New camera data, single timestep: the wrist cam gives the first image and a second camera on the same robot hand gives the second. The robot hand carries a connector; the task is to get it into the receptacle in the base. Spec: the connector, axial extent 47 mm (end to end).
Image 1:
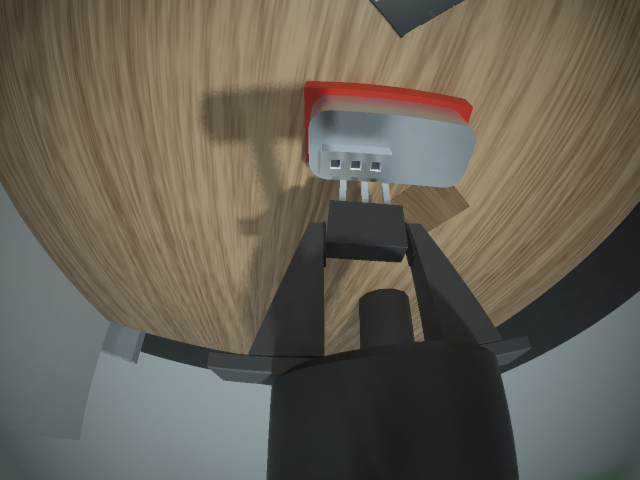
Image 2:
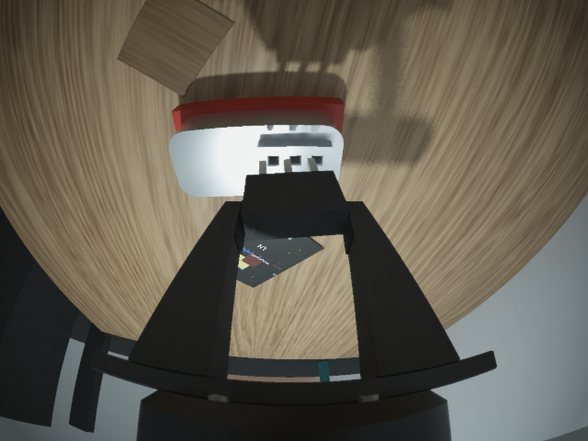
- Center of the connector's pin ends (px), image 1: [364, 183]
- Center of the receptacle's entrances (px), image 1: [355, 165]
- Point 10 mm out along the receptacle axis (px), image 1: [356, 175]
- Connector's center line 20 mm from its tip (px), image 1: [365, 209]
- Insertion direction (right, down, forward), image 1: [0.04, -0.76, 0.64]
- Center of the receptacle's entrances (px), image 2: [295, 160]
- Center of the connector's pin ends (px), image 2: [287, 162]
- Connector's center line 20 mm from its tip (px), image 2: [290, 183]
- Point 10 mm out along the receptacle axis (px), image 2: [296, 170]
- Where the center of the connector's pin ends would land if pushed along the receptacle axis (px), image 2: [286, 152]
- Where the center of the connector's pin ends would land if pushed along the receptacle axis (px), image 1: [362, 173]

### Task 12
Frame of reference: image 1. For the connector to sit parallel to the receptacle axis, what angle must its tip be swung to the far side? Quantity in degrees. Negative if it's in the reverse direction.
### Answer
3

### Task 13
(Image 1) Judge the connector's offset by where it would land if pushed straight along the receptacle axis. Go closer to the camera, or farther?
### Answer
Closer.

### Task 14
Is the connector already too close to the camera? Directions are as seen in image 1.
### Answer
No

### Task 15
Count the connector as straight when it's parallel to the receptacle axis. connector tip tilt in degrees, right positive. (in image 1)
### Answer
3

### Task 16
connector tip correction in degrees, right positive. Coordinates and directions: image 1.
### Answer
-3

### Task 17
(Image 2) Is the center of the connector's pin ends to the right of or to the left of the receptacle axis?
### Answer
Left

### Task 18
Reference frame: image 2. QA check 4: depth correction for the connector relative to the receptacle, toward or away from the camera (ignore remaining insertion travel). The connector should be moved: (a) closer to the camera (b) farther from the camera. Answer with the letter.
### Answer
b

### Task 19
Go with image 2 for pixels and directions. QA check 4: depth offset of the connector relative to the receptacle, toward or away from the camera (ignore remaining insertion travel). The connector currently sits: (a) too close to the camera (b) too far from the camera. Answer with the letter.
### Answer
a
